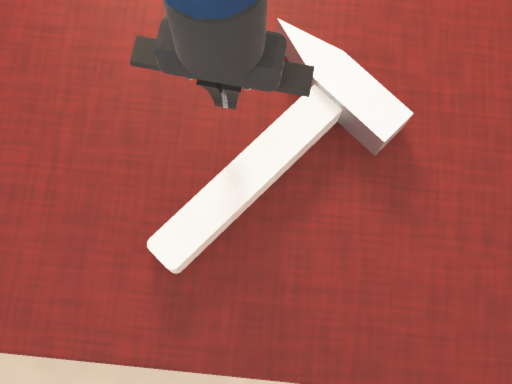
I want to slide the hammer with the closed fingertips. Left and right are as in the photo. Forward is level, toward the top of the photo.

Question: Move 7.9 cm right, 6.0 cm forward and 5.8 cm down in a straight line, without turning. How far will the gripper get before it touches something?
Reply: About 6.9 cm
